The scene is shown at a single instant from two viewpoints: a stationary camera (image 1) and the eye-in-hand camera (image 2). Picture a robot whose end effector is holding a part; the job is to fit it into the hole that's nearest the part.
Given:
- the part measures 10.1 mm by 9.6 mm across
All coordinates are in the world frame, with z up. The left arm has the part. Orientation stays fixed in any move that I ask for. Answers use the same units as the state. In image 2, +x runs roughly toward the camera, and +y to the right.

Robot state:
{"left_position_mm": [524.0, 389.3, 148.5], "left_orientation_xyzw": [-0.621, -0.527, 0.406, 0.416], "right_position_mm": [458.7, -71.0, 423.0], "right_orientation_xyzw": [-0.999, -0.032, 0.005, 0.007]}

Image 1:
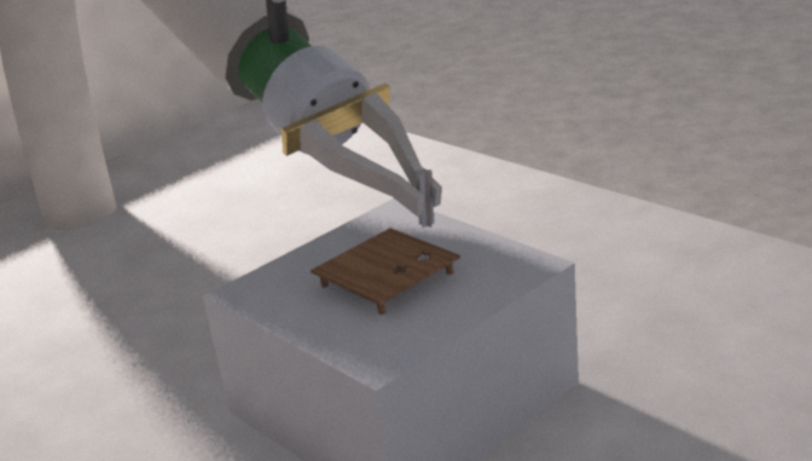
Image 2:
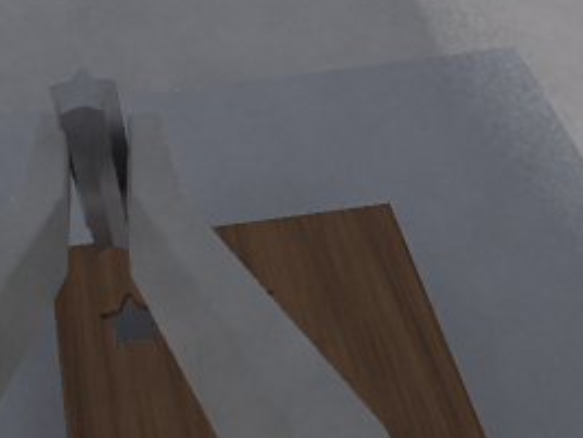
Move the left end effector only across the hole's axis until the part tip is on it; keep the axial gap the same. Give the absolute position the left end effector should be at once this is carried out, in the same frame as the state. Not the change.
[528.5, 391.2, 148.5]
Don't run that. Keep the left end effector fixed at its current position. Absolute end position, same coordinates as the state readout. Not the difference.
[524.0, 389.3, 148.5]
